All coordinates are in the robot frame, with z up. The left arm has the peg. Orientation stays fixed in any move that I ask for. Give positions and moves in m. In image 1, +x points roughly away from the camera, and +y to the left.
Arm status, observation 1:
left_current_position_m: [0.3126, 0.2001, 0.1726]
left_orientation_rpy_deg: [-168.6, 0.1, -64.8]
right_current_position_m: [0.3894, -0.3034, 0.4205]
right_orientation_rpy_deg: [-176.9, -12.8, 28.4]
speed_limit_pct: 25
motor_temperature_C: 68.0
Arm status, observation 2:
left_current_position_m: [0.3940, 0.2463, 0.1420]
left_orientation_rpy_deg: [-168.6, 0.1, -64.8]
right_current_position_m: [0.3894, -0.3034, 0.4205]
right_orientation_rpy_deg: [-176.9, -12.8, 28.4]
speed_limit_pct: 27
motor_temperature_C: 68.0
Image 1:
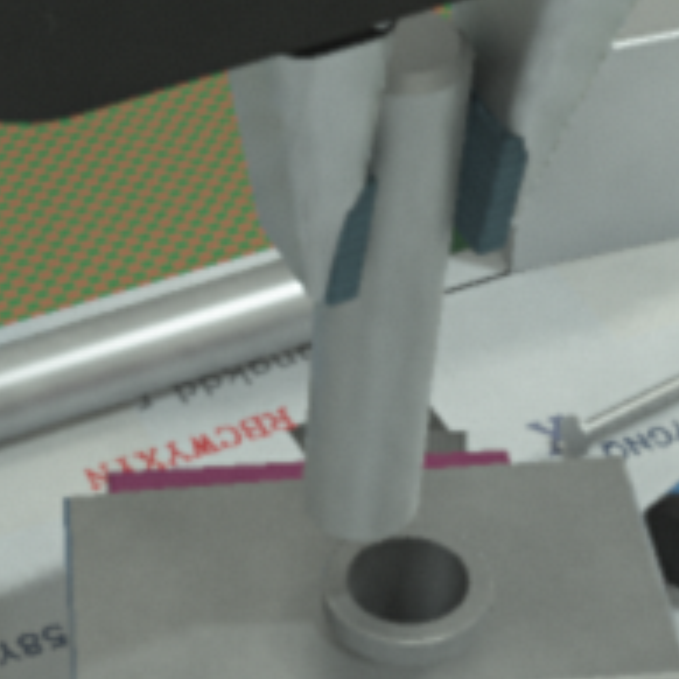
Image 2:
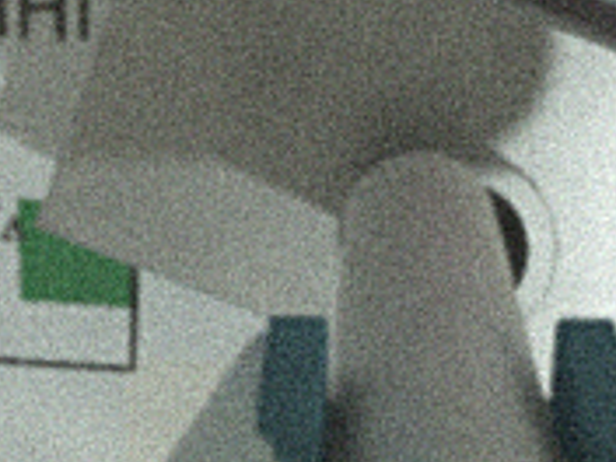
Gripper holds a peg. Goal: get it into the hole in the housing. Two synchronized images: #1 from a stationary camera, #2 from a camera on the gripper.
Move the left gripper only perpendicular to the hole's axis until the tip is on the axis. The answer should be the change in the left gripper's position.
[-0.0047, -0.0084, 0.0000]
